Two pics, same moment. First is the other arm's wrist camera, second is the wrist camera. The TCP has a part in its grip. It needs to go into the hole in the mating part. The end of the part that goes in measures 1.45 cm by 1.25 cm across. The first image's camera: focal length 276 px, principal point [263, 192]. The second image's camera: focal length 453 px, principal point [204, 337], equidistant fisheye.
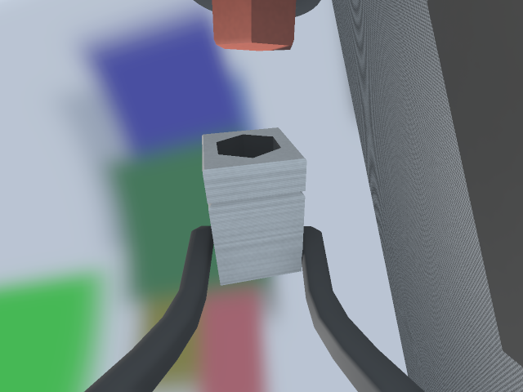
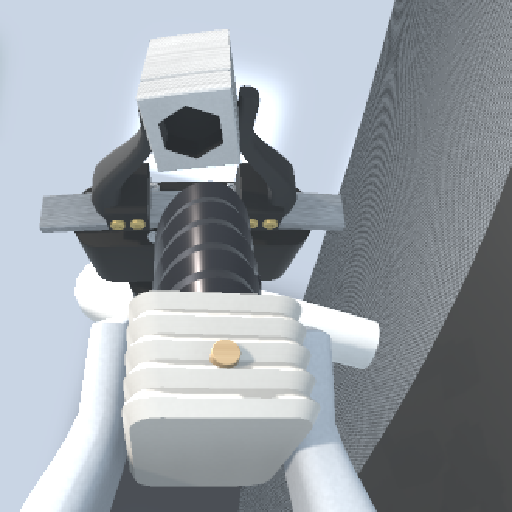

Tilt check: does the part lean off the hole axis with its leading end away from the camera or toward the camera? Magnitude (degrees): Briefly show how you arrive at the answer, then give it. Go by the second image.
If it were straight, the part would be seen about 49° from end-on
It's seen about 42° from end-on
Its back end leans 49 - 42 = 7° toward the camera, so its leading end points away from the camera
So: Away, 7°
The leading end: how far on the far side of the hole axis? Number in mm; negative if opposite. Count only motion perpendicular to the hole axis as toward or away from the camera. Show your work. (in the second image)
The second image: leading end at [200, 227], hole at [191, 133]
The first image: leading end at [255, 47], hole at [247, 144]
Let g be the gap along the axis, d the offset away from the second image's camera, and s the offset to the right in the second image
s ≈ 3.2 mm
In the second image it looks 21.3 mm out along the axis: 0.61 g + 0.79 d - 0.02 s = 21.3
In the first image it looks 16.1 mm out along the axis: 0.94 g - 0.34 d - 0.02 s = 16.1
Solving: g = 21.1 mm, d = 10.8 mm
So: 10.8
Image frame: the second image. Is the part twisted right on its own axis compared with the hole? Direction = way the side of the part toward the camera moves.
Yes
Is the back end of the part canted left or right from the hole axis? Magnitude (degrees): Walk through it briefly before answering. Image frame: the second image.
Leading end at [200, 227]
50 mm back along its center line: [211, 437]
If it were straight, that would be at [194, 448]
The difference has a component of 15.3 px right
At about 5.87 px/mm, that's 15.3 / 5.87 = 2.6 mm
Its back end leans asin(2.6 / 50) = 3° that way, so its leading end points left
So: Right, 3°
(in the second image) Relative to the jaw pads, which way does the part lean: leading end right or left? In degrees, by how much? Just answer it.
Left, 5°
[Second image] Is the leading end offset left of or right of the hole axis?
Right
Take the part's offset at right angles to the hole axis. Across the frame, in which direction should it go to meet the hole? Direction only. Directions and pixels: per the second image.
left
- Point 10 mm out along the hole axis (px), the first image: [244, 102]
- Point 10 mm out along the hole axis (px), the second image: [189, 159]
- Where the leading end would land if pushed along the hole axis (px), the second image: [202, 166]
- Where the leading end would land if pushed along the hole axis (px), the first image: [260, 162]
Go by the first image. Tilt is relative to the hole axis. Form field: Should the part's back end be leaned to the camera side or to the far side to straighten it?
The back end should be leaned 7° to the camera side.
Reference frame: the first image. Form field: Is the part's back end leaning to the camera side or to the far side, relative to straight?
The back end leans 7° to the far side.
